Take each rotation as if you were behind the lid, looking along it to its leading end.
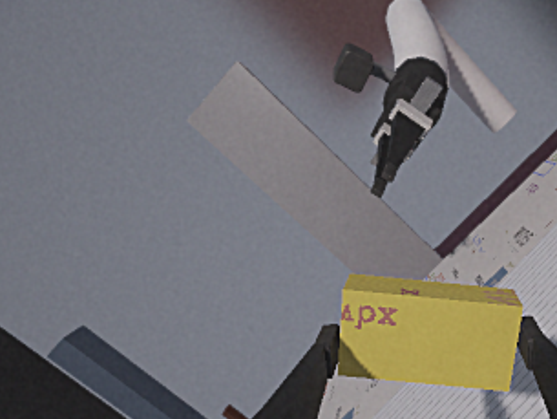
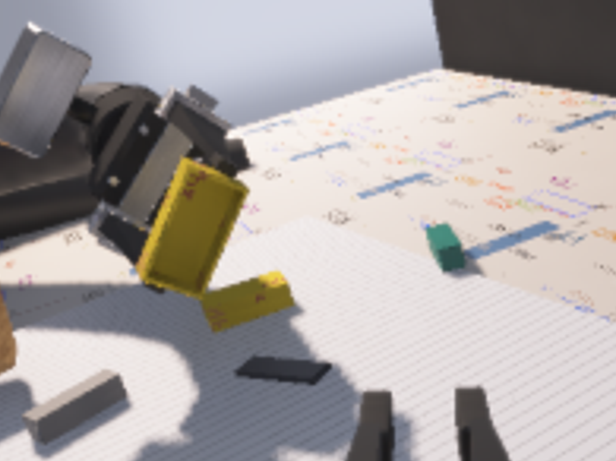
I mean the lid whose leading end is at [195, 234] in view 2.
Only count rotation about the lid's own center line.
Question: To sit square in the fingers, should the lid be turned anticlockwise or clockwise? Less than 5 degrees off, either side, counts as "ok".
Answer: anticlockwise
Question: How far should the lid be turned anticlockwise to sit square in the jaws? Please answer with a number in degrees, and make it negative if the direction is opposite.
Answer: 8
